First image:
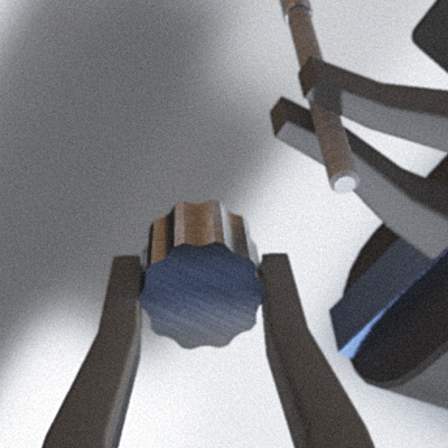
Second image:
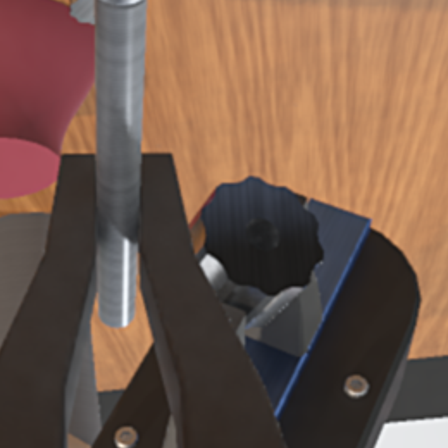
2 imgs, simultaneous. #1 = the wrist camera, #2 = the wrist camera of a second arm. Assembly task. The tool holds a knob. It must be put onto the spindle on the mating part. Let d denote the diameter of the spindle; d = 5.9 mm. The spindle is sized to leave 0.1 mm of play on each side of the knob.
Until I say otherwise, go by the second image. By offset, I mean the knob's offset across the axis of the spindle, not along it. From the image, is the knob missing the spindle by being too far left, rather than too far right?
No

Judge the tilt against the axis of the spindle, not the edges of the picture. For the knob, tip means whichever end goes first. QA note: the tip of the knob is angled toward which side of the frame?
Right

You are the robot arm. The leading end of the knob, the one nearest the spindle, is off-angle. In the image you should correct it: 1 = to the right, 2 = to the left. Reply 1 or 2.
2

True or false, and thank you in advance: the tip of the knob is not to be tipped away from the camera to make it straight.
False

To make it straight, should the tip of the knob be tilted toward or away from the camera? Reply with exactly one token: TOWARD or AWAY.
AWAY

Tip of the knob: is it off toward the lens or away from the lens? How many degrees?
Toward the lens, 8°

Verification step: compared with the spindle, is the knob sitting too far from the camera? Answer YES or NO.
YES

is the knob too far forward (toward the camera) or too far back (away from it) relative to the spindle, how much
too far back, 21.8 mm
